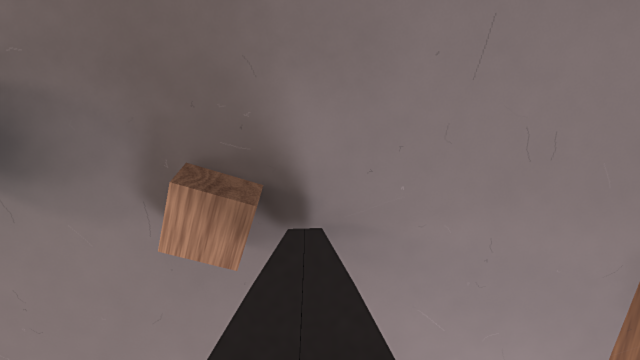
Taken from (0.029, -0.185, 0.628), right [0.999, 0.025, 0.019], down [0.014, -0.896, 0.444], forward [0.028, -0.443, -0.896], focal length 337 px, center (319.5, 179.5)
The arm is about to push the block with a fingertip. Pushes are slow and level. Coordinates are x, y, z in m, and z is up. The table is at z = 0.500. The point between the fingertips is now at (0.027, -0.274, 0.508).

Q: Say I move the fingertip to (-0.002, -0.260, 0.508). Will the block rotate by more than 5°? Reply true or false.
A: true
